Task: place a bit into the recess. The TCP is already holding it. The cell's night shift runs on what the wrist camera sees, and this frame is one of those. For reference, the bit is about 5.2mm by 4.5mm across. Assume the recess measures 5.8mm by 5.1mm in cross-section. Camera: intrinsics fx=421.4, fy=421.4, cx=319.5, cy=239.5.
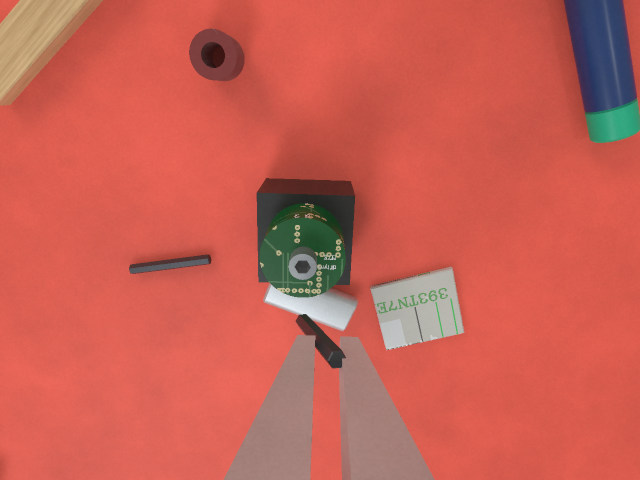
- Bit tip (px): (302, 320)
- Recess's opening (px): (302, 267)
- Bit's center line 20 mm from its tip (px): (317, 337)
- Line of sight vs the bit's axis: 20 degrees
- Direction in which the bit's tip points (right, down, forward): [-0.26, -0.07, 0.96]
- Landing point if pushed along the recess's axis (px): (303, 308)
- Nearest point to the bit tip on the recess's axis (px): (301, 276)
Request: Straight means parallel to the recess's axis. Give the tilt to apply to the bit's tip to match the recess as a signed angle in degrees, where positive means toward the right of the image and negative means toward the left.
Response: +14°
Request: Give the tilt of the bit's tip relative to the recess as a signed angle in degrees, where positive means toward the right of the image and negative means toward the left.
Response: -14°
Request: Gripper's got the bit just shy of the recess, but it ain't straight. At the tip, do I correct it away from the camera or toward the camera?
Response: Toward
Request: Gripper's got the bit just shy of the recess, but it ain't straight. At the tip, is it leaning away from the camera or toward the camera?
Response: Away
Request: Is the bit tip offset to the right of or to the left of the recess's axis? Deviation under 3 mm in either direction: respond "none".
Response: none
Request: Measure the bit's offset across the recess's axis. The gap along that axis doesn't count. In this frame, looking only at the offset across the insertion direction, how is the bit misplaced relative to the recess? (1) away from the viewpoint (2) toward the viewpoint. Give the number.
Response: 1
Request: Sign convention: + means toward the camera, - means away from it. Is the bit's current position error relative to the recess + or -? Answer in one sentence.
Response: The error is -.
